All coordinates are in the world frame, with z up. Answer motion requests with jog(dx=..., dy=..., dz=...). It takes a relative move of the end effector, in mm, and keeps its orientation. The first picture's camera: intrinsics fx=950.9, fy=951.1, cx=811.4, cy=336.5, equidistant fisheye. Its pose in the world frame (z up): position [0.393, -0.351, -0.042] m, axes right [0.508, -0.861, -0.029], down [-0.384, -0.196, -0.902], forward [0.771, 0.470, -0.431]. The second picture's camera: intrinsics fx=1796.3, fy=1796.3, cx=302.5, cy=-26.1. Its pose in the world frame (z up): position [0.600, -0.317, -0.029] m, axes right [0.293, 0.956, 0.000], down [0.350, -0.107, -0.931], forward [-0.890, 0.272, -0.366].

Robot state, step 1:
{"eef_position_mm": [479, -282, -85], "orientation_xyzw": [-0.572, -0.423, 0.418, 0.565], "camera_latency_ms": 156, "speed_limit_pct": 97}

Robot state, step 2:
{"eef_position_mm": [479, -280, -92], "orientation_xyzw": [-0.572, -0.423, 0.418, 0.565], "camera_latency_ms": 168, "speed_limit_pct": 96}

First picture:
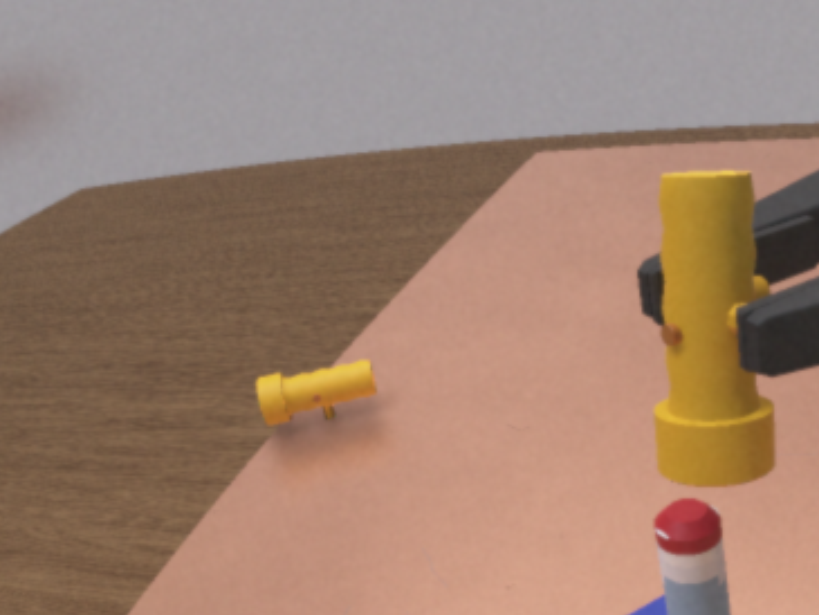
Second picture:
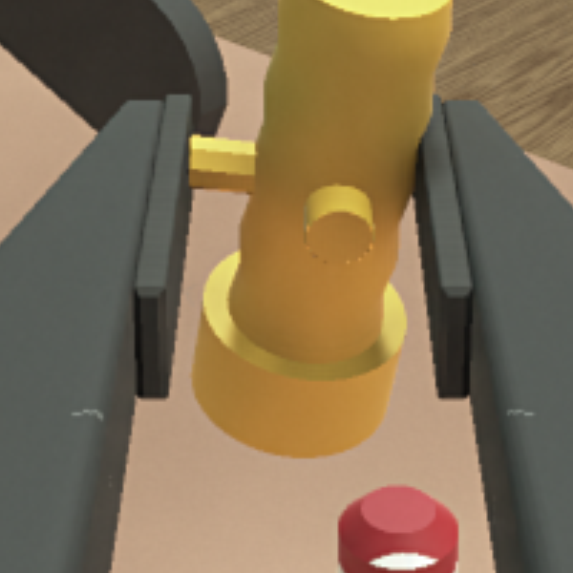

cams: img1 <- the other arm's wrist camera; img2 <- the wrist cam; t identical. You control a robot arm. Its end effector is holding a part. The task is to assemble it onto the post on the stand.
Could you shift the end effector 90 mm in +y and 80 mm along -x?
jog(dx=-80, dy=90, dz=0)
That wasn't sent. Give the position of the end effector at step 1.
[479, -282, -85]
